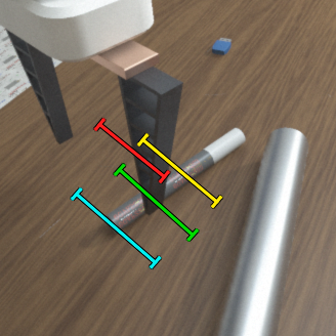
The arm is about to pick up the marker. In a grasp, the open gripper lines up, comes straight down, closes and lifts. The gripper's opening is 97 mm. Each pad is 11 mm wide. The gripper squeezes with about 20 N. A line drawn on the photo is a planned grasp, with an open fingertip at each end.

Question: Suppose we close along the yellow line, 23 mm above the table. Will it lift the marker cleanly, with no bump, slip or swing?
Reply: No.
